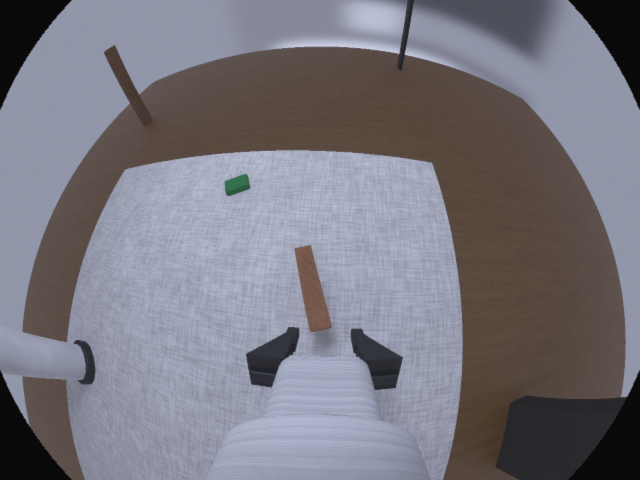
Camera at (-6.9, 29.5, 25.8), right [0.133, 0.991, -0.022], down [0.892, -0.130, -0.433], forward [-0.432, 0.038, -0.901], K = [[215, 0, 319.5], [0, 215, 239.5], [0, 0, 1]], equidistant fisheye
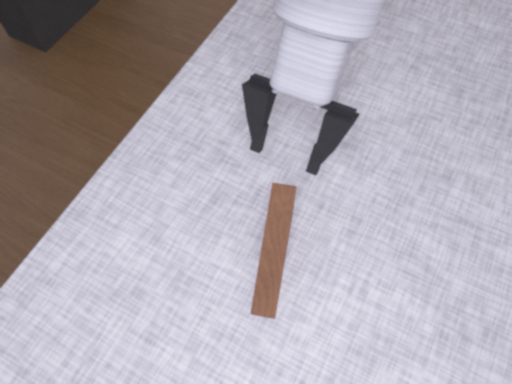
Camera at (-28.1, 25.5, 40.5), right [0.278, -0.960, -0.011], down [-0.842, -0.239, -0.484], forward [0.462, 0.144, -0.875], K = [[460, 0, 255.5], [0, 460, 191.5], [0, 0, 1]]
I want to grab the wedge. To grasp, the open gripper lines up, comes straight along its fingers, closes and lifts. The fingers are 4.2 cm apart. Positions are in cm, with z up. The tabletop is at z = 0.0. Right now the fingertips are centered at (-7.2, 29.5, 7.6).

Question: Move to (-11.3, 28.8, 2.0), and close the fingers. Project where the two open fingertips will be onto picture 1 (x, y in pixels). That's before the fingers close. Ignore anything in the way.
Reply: (294, 297) and (332, 298)

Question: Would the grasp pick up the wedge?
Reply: Yes.
